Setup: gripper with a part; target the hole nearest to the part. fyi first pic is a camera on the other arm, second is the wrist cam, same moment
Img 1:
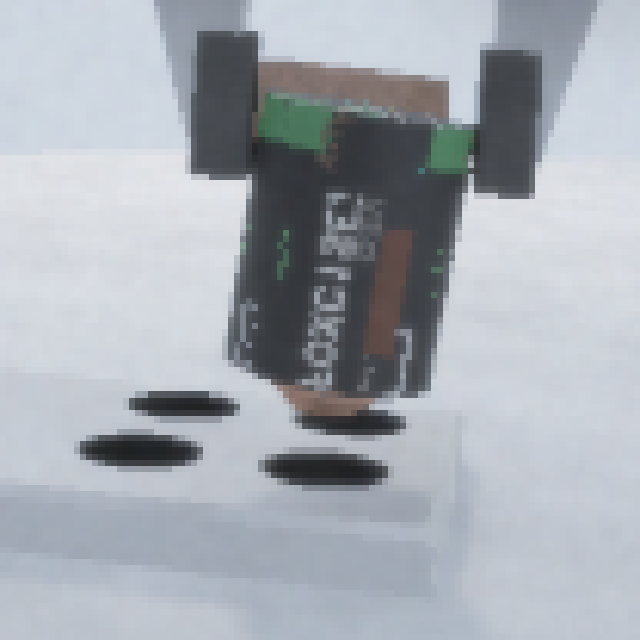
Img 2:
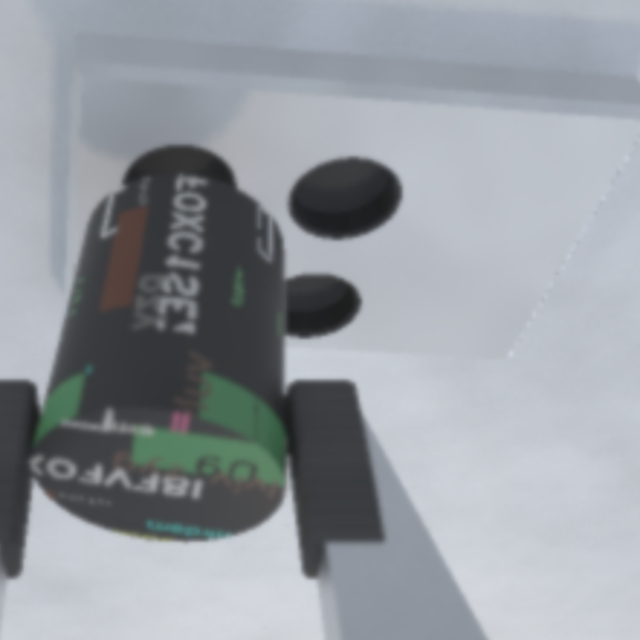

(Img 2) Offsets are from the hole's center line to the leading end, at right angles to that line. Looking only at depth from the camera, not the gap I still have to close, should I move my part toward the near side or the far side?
Toward the far side.
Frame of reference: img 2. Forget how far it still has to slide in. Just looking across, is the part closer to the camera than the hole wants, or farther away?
closer
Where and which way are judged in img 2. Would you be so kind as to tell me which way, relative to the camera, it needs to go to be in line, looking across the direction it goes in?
Away from the camera
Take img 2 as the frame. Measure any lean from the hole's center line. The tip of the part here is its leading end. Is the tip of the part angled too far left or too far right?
Too far right
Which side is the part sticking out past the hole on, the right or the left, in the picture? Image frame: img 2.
right
